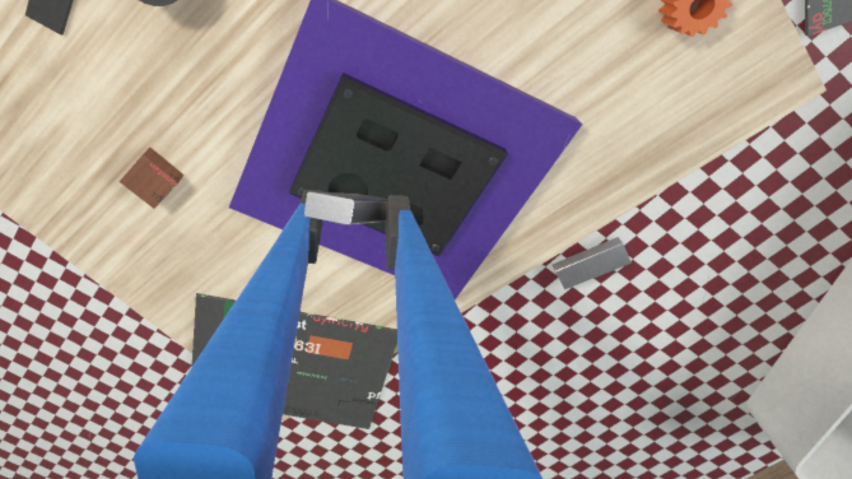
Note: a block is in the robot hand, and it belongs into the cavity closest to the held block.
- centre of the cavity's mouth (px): (377,135)
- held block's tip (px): (374,207)
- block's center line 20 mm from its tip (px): (352,207)
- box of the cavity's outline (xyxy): [356, 119, 398, 150]
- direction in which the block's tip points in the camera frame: [0.42, -0.04, 0.91]
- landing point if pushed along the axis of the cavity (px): (374,130)

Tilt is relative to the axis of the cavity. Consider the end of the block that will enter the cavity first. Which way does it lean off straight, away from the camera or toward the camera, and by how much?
Away from the camera, 28.4°

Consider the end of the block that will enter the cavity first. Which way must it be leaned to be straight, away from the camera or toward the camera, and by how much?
Toward the camera, 28.4°

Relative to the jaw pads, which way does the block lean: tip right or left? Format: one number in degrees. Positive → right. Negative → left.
22.9

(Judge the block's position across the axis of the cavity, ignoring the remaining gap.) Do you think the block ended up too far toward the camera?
Yes

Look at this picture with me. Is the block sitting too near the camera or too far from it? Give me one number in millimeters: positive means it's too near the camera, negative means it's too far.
+3 mm

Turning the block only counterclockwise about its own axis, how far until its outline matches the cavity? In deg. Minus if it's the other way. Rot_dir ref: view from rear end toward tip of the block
-21.9

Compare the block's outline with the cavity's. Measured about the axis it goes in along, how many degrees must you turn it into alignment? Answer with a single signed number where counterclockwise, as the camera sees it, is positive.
-21.9 degrees

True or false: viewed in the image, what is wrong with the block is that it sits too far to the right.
False

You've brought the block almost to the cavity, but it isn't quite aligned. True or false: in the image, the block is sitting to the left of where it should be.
True

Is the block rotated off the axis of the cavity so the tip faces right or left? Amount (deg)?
20.8° right

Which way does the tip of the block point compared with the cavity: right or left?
Right
